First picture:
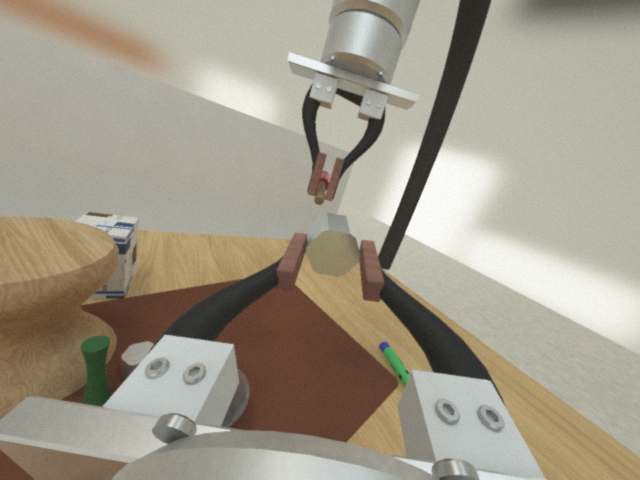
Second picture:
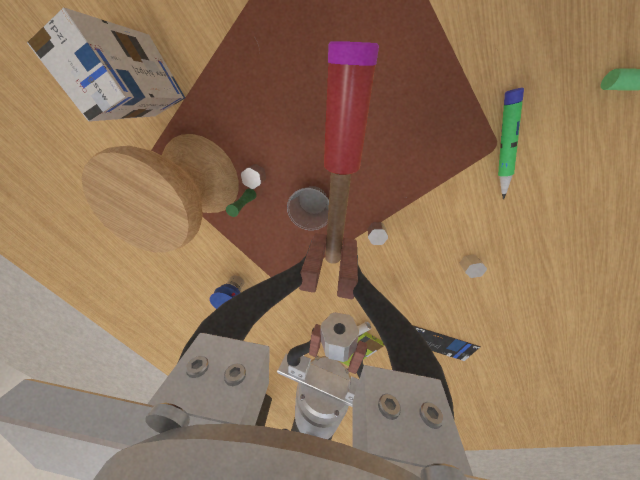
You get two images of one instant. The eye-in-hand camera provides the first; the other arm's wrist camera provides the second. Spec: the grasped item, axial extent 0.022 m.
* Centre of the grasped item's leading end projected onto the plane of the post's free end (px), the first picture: (331, 199)
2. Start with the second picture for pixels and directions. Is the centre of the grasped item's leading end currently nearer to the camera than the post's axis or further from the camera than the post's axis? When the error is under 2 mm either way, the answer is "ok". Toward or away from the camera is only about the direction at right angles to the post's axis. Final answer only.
Nearer
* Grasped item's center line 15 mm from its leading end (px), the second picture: (339, 339)
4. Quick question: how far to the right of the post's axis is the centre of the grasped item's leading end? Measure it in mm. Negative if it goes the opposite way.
10
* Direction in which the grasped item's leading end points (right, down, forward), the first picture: [-0.01, -0.48, 0.88]
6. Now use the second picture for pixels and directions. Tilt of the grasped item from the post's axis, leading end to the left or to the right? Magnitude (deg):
4 degrees left
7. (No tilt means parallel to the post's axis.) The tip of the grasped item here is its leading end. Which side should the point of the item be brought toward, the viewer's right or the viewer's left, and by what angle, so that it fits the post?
The viewer's right, 4°
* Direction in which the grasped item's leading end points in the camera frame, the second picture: [-0.03, -0.77, -0.64]
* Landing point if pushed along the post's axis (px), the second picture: (350, 266)
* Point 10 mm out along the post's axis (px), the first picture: (318, 204)
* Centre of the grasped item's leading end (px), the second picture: (339, 328)
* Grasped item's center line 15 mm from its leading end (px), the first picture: (332, 247)
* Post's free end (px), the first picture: (319, 200)
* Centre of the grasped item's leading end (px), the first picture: (331, 233)
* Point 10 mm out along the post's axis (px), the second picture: (331, 272)
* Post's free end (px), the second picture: (332, 259)
